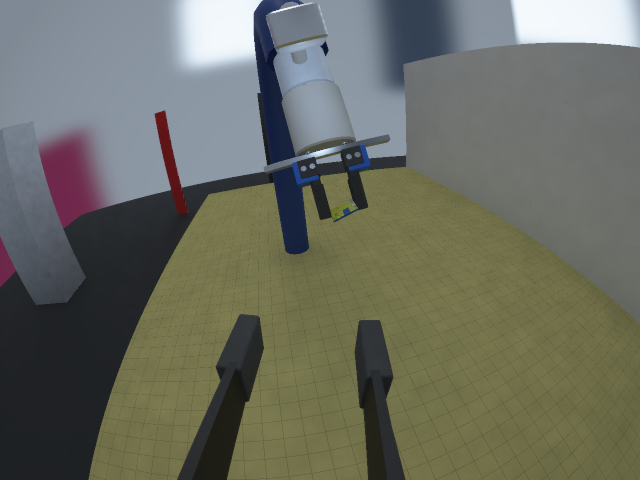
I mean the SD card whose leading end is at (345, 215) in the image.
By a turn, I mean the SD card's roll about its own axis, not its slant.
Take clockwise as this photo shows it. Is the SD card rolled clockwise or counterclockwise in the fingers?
Counterclockwise

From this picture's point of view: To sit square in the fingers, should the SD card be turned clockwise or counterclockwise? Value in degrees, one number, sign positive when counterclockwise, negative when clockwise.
-14

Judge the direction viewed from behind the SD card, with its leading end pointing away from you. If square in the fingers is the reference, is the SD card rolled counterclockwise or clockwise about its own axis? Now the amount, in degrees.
14 deg clockwise
